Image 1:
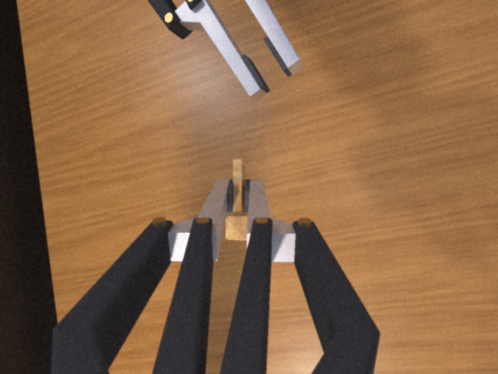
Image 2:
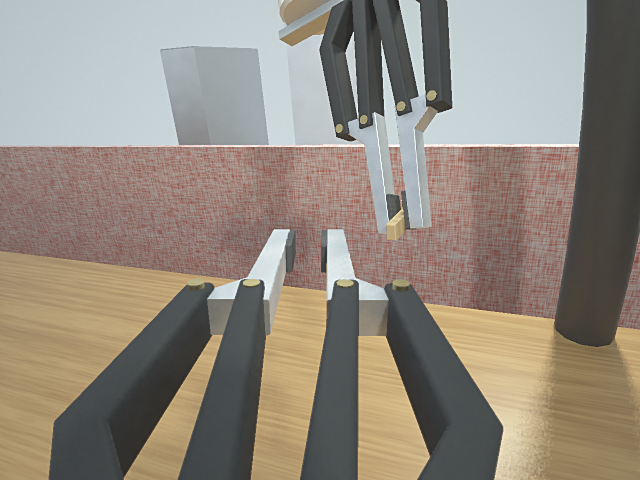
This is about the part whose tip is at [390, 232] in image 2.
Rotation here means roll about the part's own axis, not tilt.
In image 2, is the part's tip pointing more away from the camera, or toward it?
Toward

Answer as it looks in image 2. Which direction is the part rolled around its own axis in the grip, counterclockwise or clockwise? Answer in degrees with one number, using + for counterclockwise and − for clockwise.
-14
